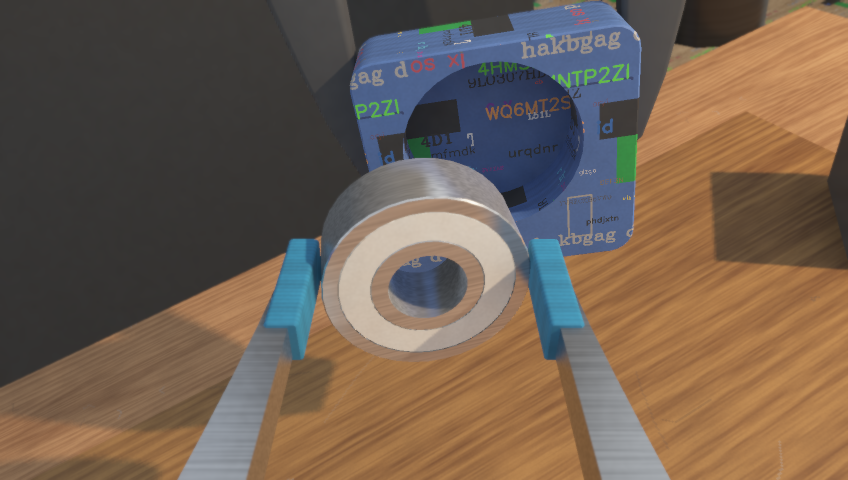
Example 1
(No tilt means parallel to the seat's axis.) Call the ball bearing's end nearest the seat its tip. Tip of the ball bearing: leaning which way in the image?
Left
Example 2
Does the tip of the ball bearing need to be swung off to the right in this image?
Yes.
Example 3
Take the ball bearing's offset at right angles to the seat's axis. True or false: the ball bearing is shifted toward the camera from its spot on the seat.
False
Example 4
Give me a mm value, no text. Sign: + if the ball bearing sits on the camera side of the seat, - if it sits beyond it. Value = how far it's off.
-11.1
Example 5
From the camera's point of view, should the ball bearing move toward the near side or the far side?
Toward the near side.
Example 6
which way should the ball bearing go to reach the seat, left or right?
right
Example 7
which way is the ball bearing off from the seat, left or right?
left
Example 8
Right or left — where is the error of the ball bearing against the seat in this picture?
Left
